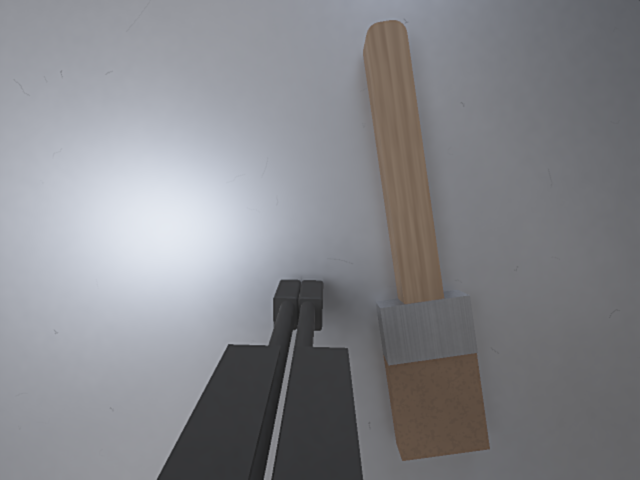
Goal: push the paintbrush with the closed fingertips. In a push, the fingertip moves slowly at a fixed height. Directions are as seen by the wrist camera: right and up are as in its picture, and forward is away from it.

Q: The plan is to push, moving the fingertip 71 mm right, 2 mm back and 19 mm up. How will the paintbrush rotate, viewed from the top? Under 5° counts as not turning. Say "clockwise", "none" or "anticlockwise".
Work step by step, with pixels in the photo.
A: The push goes from (301, 294) to (453, 253).
In the photo, it goes mostly right.
The center of mass is at (417, 280).
The push's line passes above the center of mass.
Pushing right, above the center of mass, turns it clockwise.
Answer: clockwise
